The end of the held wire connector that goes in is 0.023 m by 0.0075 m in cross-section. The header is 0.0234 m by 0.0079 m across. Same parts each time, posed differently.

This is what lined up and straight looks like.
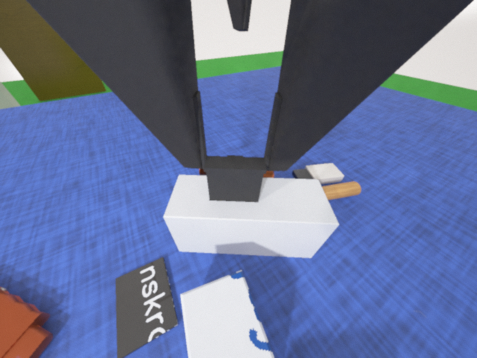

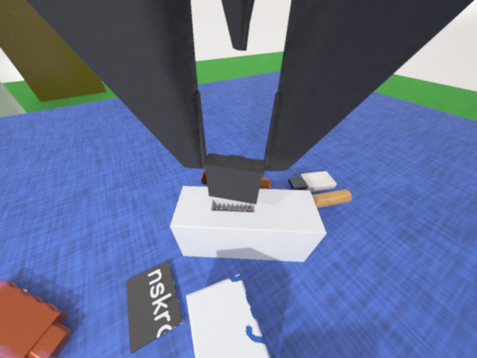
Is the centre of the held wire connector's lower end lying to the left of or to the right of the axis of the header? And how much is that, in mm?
0 mm

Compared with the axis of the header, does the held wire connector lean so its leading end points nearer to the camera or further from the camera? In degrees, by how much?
0.0 deg

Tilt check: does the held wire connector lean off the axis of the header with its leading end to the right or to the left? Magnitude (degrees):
0.0 deg

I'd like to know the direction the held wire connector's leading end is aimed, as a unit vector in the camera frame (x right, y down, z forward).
[0.00, 0.73, 0.69]

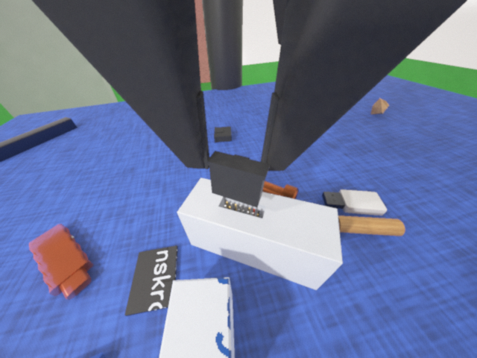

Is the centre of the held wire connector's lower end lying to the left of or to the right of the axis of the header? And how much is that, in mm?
2 mm left

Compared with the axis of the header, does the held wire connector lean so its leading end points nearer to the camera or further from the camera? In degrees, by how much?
1.0 deg further

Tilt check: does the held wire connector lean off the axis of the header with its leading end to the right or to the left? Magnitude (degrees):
3.5 deg left

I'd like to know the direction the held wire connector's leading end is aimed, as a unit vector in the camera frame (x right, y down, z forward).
[0.00, 0.73, 0.69]

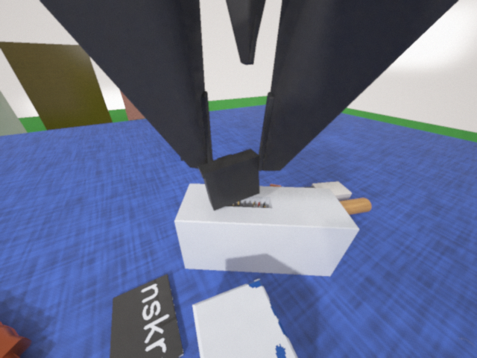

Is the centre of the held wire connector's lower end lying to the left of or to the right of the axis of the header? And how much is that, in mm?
6 mm left

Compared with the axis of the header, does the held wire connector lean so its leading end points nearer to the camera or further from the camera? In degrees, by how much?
2.4 deg further

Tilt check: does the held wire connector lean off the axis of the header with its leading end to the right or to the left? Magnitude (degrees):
8.4 deg right

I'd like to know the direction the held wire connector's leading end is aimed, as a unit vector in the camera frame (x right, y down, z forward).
[0.14, 0.82, 0.56]

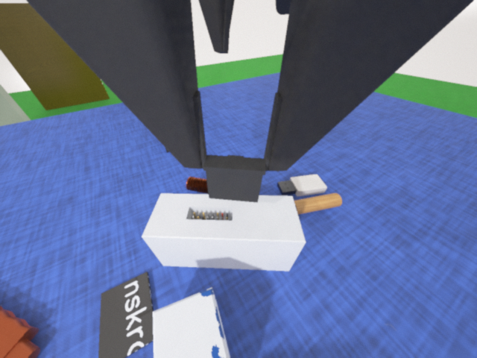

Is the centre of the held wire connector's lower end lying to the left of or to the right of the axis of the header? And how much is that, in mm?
13 mm right

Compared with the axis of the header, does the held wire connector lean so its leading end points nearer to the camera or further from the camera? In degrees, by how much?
1.2 deg further

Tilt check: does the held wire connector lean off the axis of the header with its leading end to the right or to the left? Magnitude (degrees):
1.5 deg left

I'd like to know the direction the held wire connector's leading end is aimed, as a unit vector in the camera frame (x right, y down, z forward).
[0.00, 0.73, 0.69]

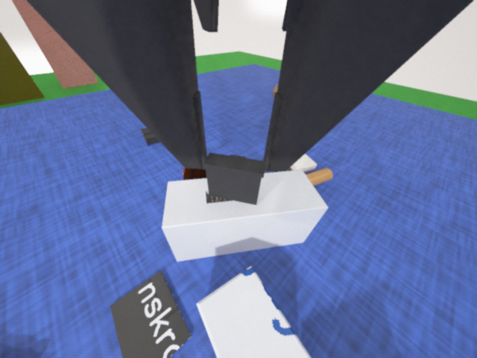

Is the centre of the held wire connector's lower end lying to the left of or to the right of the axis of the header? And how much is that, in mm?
2 mm right

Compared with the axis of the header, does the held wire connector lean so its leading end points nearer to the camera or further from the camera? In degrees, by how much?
0.4 deg further

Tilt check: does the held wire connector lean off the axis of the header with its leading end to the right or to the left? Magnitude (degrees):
1.8 deg right

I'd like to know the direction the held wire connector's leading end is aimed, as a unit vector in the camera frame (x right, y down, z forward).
[0.00, 0.73, 0.69]

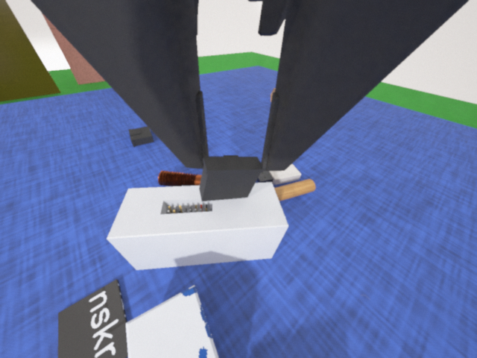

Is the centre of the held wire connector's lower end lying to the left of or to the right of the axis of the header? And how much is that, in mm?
18 mm right

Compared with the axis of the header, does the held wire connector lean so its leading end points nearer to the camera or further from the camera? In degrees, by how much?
3.3 deg further

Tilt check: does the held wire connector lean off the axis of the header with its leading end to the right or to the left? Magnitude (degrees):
11.3 deg left

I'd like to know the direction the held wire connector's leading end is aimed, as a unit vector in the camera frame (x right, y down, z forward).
[-0.24, 0.69, 0.68]
